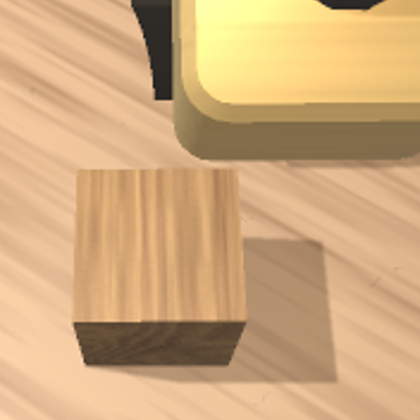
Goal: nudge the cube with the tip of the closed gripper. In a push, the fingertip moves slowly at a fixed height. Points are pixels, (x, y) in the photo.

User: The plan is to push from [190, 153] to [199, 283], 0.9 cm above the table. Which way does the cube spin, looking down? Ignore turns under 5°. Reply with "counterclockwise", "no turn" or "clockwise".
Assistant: clockwise
